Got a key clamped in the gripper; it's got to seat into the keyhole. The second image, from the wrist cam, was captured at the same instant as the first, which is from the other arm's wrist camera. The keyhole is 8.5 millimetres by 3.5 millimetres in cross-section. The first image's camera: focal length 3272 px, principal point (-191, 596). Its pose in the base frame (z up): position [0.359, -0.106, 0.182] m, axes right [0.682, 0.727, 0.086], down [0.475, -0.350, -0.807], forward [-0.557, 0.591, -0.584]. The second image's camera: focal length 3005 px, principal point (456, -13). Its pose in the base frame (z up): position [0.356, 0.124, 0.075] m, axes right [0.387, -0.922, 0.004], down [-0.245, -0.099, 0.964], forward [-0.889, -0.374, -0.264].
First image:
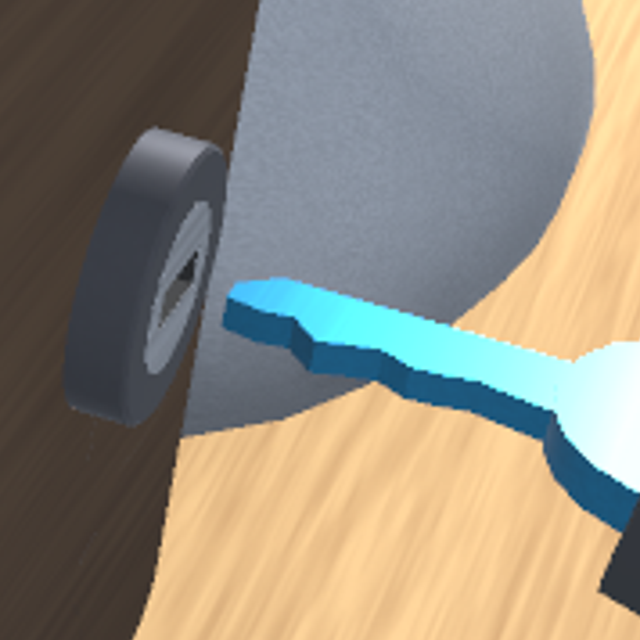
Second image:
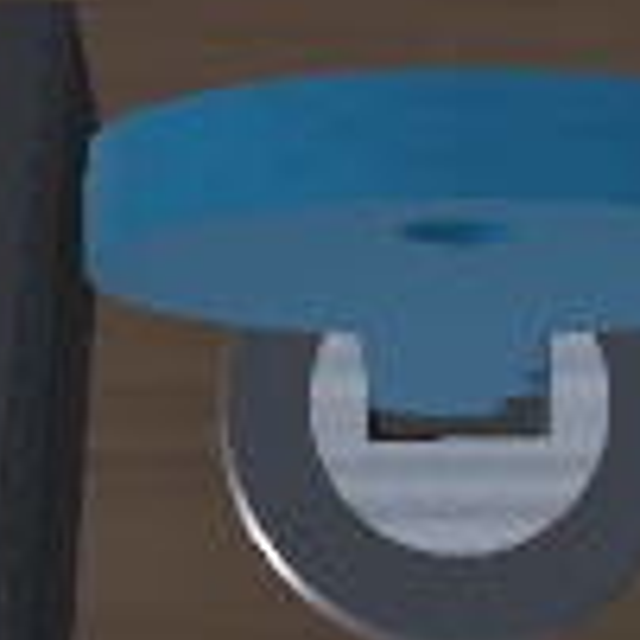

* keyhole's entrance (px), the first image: (178, 287)
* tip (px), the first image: (228, 305)
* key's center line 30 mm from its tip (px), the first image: (613, 419)
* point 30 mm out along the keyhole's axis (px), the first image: (560, 399)
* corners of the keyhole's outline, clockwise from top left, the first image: (199, 244), (192, 283), (157, 331), (163, 292)
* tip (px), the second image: (460, 385)
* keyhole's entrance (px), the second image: (459, 402)
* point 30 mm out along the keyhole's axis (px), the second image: (459, 292)
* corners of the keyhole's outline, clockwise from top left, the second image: (368, 364), (551, 363), (552, 439), (367, 440)
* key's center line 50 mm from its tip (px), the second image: (463, 134)
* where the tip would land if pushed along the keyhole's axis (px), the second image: (460, 398)
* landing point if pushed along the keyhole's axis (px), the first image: (177, 290)
